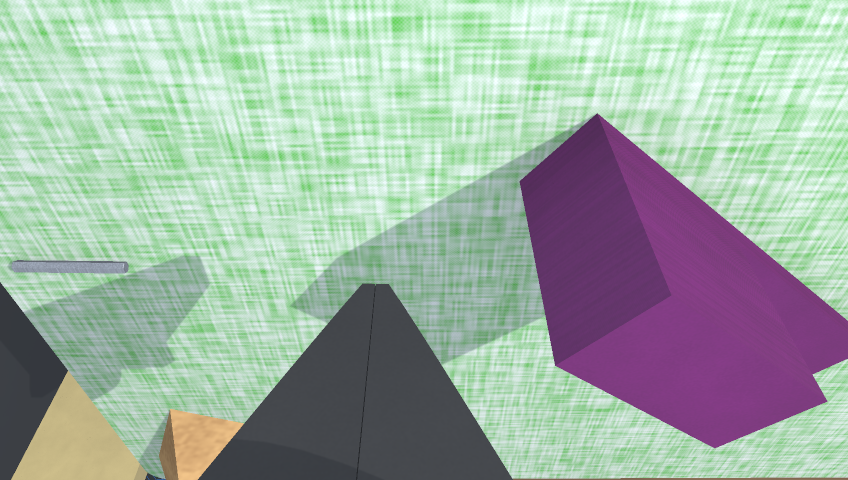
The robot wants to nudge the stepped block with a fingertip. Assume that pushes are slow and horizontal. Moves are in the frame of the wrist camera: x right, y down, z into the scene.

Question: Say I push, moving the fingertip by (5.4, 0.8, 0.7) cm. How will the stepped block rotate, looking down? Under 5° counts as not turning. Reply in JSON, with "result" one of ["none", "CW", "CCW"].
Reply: {"result": "none"}

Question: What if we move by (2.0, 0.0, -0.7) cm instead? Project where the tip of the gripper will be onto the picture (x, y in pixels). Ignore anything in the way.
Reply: (458, 304)

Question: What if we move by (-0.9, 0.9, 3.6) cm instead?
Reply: (357, 318)
